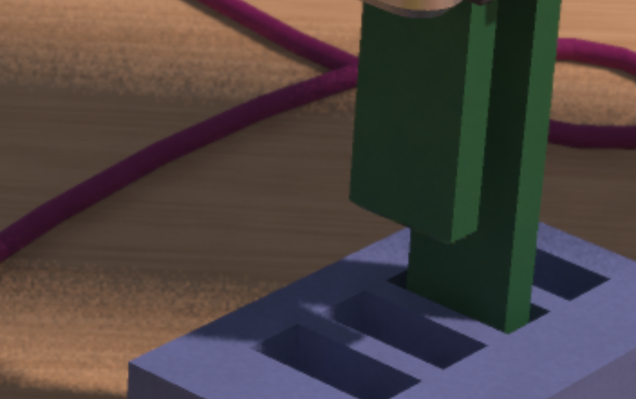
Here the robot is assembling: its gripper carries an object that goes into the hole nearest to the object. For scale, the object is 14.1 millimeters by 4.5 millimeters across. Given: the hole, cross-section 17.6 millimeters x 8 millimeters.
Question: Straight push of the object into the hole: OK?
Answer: Yes. It's lined up and straight, so push it straight in.

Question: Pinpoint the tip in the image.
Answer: (411, 222)

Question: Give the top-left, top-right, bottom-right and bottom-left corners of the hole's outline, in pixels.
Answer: (318, 313), (365, 290), (488, 345), (443, 369)

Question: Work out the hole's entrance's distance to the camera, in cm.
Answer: 34.0 cm

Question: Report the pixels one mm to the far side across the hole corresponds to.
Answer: 4.3

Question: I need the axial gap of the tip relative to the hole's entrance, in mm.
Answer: 13

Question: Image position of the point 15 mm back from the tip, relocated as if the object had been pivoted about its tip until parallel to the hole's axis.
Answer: (422, 95)

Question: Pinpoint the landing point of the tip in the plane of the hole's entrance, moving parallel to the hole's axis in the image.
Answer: (403, 329)

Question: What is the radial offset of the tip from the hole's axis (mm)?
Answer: 0

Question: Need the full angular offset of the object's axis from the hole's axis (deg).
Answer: 0
